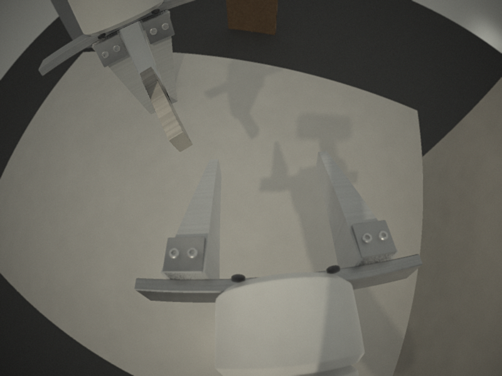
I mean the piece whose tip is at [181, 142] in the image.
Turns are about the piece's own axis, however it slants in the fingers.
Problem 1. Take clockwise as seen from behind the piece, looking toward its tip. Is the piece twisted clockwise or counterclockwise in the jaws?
clockwise
